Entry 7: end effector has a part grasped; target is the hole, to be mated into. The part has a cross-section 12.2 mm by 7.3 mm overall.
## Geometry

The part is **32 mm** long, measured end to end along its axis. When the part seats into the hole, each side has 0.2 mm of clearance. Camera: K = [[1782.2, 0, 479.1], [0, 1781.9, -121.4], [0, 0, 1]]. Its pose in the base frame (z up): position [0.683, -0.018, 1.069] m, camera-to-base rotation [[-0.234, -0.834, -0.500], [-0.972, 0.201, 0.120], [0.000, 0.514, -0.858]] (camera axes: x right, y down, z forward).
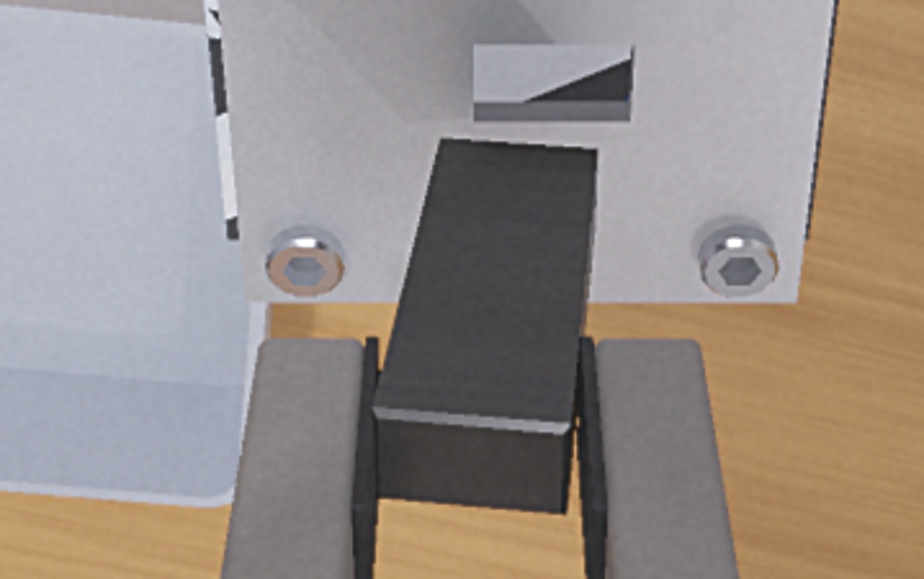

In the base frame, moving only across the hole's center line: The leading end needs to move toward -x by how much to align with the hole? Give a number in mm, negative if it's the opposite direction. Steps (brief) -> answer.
Move to the right ≈ 3.0 mm, along [-0.19, -0.98, 0.00]
Move further from the camera ≈ -4.6 mm, along [-0.98, 0.19, 0.00]
x: 3.0 × -0.19 + -4.6 × -0.98 = 3.9 mm
Answer: -3.9
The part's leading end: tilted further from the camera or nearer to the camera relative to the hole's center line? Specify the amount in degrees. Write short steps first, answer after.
Leading end at (518, 179)
30 mm back along its center line: (472, 448)
If it were straight, that would be at (527, 492)
The difference has a component of 40.5 px nearer to the camera
At about 10.95 px/mm, that's 40.5 / 10.95 = 3.7 mm
Its tail end leans asin(3.7 / 30) = 7° that way, so its leading end points further from the camera
Answer: 7° further
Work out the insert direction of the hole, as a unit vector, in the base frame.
[0.00, 0.00, -1.00]
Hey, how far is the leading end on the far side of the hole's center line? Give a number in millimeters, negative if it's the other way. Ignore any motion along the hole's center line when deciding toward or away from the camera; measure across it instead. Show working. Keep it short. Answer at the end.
Leading end at (518, 179), hole at (553, 84)
Gap along the axis ≈ 5.9 mm
Pushed straight in, it lands at (517, 131)
Its miss has a component of 45.6 px further from the camera
Scale that way ≈ 9.92 px/mm
Offset = 45.6 / 9.92 = 4.6 mm
Answer: +4.6
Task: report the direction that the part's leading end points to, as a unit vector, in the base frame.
[-0.14, -0.08, -0.99]
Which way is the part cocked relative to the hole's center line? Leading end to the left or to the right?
Right
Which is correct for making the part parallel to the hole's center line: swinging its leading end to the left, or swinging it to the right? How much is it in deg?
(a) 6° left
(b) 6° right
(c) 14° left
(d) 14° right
a
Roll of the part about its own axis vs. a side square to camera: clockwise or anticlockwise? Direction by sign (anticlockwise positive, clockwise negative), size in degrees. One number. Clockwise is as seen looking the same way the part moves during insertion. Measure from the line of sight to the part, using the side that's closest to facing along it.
+7
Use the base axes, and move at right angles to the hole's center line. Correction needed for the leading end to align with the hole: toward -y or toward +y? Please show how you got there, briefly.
Move to the right ≈ 3.0 mm, along [-0.19, -0.98, 0.00]
Move further from the camera ≈ -4.6 mm, along [-0.98, 0.19, 0.00]
y: 3.0 × -0.98 + -4.6 × 0.19 = -3.8 mm
Answer: -y
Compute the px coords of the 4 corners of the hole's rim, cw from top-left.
(473, 45), (635, 45), (630, 122), (473, 122)
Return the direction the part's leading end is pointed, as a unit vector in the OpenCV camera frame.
[0.12, -0.41, 0.91]
